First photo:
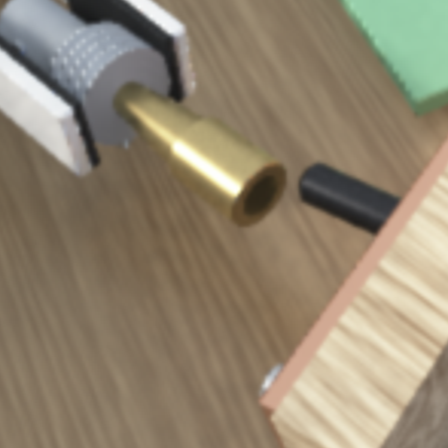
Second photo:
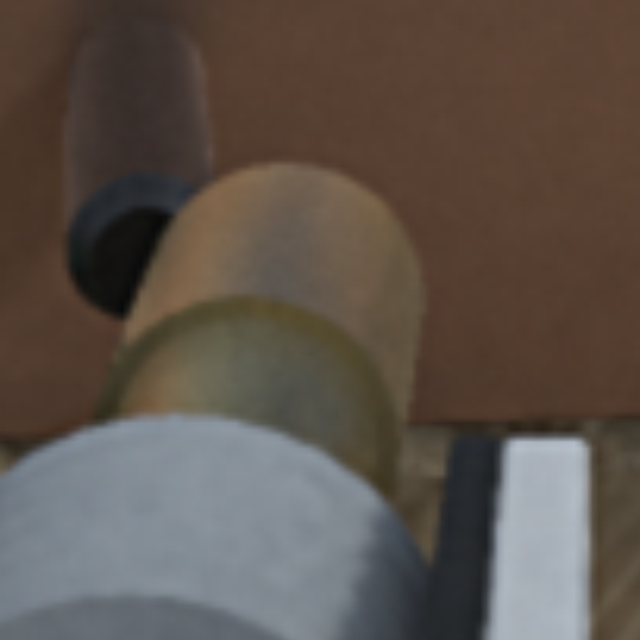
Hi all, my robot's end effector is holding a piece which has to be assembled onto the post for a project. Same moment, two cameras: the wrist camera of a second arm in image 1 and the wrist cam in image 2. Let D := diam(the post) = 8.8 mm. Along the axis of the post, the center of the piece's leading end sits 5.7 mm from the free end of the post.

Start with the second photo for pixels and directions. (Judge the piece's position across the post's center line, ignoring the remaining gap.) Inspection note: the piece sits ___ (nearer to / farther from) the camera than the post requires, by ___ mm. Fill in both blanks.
Farther from, 0.9 mm

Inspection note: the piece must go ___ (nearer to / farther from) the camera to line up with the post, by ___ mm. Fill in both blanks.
Nearer to, 0.9 mm

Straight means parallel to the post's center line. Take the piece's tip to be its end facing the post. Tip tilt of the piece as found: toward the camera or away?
As found, the tip is tilted 3° away from the camera.

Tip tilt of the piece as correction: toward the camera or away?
As correction, the tip should be tilted 3° toward the camera.

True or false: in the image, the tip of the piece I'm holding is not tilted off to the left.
True

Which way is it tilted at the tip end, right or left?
right

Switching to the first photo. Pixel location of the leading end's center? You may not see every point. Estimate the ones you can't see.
(260, 195)

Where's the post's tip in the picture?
(306, 180)

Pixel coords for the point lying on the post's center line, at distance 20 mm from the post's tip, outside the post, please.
(225, 143)

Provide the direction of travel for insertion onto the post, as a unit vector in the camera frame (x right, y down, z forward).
[0.86, 0.41, -0.30]

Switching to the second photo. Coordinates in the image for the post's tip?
(144, 257)

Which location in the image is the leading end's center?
(286, 296)

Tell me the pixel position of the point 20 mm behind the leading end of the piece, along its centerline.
(239, 466)

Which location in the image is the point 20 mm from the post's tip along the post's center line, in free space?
(151, 431)

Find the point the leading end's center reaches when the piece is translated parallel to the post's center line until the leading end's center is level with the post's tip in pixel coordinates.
(279, 251)

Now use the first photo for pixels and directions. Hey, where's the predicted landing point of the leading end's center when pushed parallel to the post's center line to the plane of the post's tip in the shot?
(284, 207)

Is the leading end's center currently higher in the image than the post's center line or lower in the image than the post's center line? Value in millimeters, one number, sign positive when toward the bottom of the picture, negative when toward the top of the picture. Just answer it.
6.6

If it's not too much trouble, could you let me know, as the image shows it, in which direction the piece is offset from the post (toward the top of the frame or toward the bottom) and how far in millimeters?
Toward the bottom of the frame, 6.6 mm
